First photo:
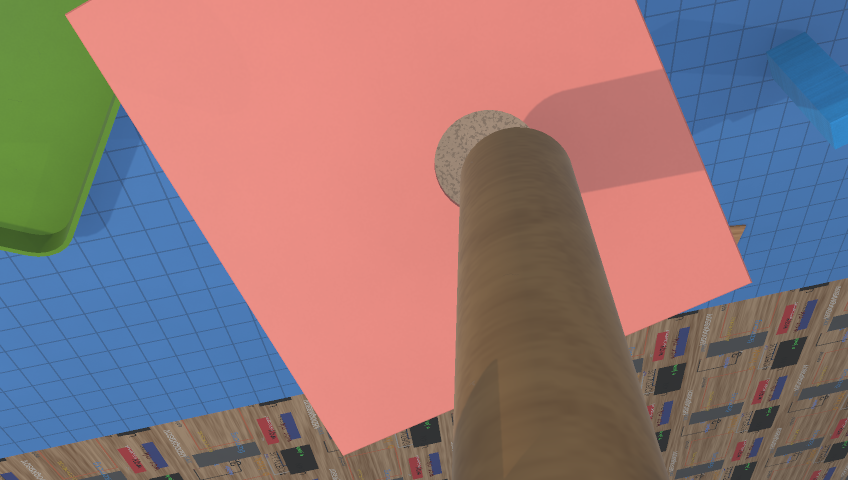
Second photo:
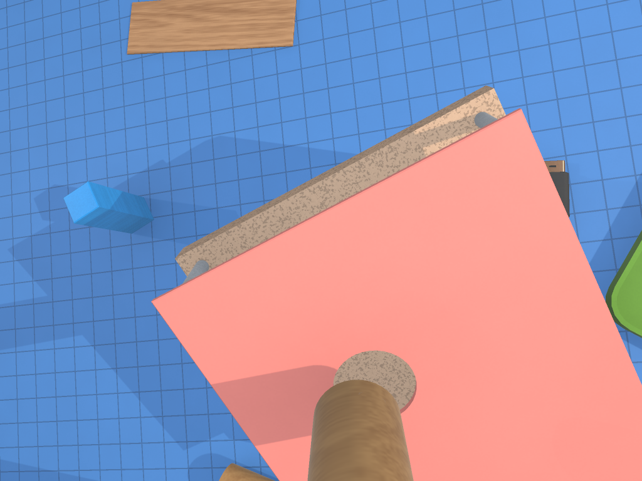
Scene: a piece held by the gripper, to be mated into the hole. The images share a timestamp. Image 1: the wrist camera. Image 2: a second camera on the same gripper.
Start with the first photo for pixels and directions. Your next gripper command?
Swing the piece's back end 7° up in the image, pivoting on its tip. Shift the piece 5.9 mm left. Then push it straight in.
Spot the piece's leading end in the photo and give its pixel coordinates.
(516, 181)
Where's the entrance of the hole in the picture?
(488, 163)
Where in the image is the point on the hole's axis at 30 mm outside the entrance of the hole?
(493, 198)
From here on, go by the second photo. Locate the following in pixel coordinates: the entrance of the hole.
(374, 386)
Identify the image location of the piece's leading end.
(357, 419)
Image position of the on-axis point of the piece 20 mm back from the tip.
(359, 460)
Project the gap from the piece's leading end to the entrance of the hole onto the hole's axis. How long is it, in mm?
16.5 mm
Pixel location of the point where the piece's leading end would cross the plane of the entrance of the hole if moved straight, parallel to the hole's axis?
(356, 387)
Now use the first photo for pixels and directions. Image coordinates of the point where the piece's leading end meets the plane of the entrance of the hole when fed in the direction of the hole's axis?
(511, 163)
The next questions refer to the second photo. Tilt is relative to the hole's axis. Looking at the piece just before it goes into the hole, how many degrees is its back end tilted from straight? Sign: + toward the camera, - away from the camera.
+7°
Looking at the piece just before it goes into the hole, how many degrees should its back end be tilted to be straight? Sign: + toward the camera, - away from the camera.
-7°
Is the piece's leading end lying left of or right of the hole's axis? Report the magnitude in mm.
Left, 5.9 mm
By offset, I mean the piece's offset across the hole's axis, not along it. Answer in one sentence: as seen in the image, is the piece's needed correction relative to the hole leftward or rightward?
Its needed correction is rightward.
